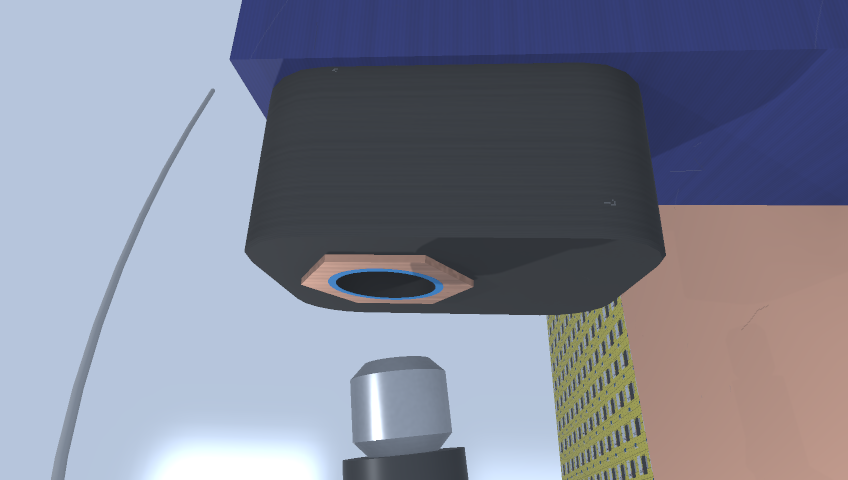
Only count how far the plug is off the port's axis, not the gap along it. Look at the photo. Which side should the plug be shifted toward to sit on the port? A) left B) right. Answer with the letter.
A
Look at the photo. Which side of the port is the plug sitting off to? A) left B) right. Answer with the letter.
B
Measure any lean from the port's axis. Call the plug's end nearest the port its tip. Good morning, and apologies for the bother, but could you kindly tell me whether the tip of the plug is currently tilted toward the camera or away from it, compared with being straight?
Away
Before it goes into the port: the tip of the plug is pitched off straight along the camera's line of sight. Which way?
Away from the lens
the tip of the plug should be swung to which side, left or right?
right
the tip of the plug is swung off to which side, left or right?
left
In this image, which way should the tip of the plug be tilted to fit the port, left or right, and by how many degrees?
Right, 7 degrees
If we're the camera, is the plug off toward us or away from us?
away from us
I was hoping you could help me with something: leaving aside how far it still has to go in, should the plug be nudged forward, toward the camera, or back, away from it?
forward
